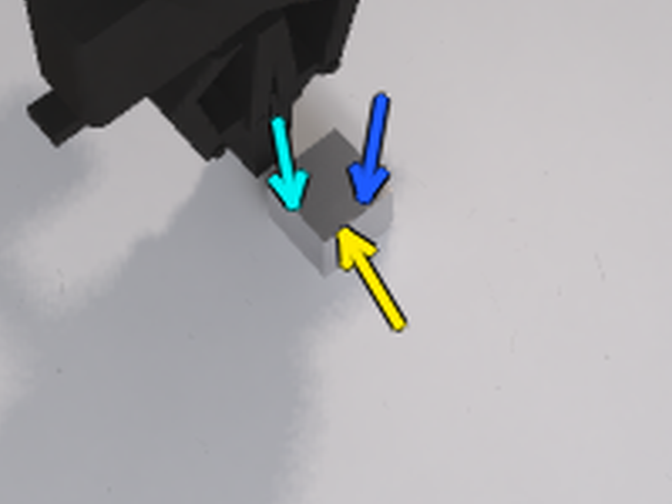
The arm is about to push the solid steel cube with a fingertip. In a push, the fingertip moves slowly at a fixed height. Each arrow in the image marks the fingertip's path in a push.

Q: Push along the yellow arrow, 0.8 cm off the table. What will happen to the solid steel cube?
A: It slides along with almost no turn.
